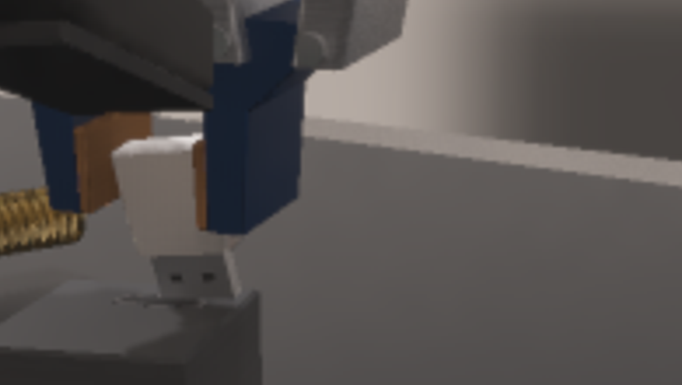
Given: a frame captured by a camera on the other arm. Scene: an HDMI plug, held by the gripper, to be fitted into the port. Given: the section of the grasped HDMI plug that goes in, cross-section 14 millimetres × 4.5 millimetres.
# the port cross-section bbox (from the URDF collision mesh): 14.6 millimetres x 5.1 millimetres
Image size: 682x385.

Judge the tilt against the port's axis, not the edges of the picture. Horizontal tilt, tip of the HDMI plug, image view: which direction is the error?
Right

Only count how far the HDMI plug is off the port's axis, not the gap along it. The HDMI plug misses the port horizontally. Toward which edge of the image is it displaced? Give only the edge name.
right

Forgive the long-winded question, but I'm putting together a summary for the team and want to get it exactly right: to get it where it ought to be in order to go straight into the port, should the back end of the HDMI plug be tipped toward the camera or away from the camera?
Away

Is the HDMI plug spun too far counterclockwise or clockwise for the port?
Clockwise

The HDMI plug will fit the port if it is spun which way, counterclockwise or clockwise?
counterclockwise

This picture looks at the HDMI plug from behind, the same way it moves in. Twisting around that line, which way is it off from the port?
Clockwise.
